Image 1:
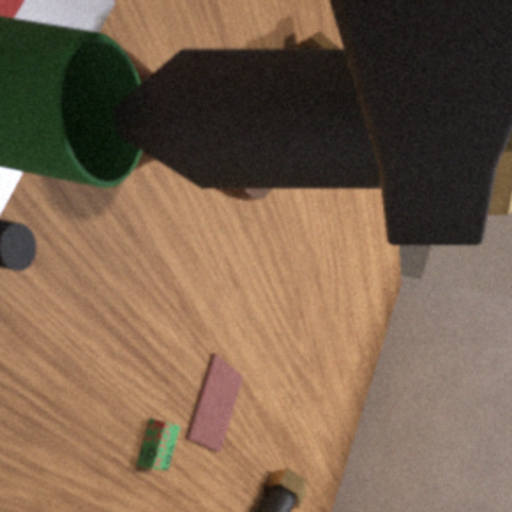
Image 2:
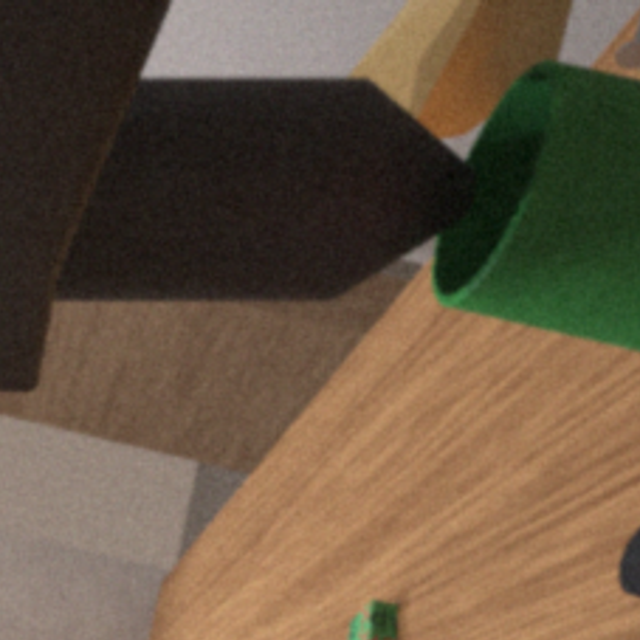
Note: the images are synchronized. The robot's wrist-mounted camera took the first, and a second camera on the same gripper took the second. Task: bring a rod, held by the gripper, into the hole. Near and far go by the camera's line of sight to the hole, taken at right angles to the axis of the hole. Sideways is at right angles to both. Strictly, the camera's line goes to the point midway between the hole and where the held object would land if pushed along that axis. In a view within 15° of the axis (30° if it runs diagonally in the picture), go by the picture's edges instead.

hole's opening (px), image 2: x=487, y=188
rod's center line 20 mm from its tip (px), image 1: x=224, y=121
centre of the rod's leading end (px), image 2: x=463, y=194
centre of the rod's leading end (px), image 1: x=120, y=121
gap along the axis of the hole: 2 mm

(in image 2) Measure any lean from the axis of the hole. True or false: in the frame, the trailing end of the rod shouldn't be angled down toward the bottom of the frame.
True

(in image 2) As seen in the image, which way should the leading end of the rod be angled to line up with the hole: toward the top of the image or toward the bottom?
bottom
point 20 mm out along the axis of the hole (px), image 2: x=321, y=150
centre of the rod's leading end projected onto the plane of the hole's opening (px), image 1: x=110, y=120
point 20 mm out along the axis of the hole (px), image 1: x=205, y=132
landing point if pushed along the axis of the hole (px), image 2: x=480, y=197

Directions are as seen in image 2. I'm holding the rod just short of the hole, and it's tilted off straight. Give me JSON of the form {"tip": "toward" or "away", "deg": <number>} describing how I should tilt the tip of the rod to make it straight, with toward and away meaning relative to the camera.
{"tip": "toward", "deg": 8}
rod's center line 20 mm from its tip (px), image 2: x=296, y=194
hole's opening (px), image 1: x=106, y=114

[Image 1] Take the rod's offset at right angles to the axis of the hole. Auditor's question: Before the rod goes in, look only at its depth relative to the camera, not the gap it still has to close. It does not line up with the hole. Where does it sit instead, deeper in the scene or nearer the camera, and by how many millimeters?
Deeper in the scene, 1 mm

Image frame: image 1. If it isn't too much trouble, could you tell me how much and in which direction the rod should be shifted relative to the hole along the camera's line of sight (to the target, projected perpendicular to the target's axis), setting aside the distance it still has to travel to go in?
1 mm toward the camera
